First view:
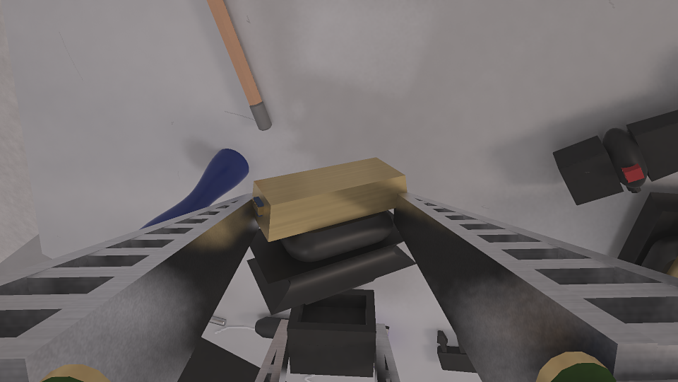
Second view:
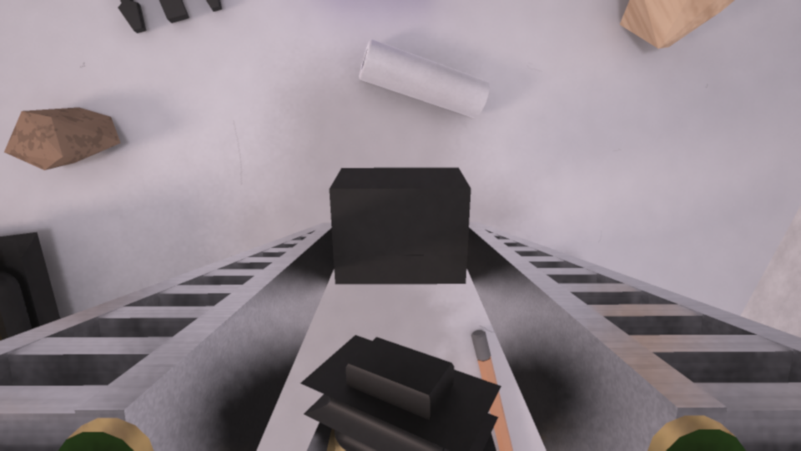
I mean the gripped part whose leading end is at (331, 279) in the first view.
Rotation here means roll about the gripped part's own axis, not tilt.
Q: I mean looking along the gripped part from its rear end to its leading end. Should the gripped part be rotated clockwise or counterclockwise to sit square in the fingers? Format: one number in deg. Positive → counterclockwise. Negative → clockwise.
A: -25

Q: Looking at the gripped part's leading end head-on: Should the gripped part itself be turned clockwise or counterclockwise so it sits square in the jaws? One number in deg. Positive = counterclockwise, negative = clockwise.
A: 25
